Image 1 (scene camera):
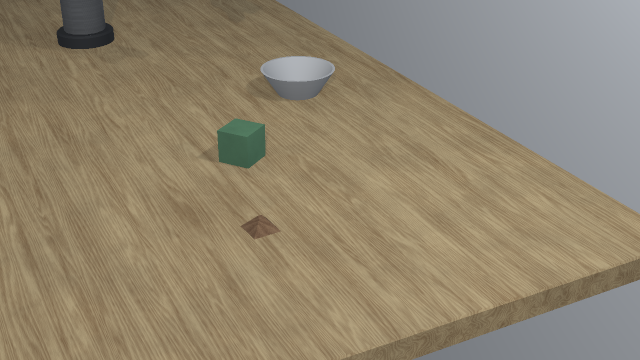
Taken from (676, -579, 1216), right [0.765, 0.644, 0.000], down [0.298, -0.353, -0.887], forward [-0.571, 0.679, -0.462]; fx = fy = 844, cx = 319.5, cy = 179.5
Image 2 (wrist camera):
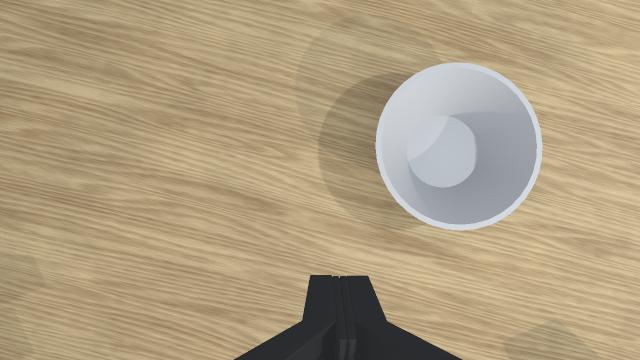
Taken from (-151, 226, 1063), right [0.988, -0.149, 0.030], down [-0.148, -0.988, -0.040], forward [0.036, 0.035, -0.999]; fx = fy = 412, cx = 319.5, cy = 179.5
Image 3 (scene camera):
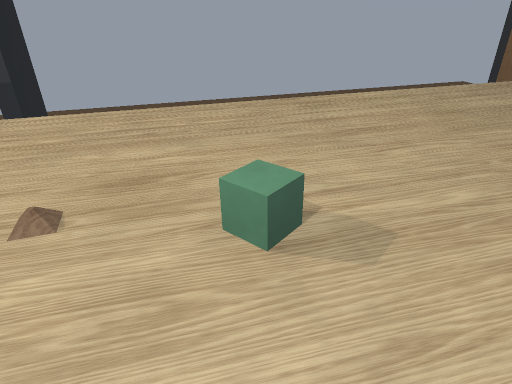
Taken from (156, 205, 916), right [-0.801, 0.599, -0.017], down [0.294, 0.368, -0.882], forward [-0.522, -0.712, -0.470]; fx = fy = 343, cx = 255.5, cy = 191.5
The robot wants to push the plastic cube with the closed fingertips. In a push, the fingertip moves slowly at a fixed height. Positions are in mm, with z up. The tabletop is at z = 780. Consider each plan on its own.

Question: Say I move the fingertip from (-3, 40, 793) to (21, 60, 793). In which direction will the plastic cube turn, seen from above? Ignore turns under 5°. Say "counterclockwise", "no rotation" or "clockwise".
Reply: clockwise

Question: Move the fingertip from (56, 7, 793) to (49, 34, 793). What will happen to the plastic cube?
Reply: It slides, and turns counterclockwise by about 20° (seen from above).

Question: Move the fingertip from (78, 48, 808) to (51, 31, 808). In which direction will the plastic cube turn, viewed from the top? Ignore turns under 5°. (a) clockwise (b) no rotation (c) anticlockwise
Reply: a

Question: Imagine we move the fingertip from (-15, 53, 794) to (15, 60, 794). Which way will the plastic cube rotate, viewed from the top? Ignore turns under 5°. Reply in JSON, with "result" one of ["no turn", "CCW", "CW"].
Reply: {"result": "CW"}
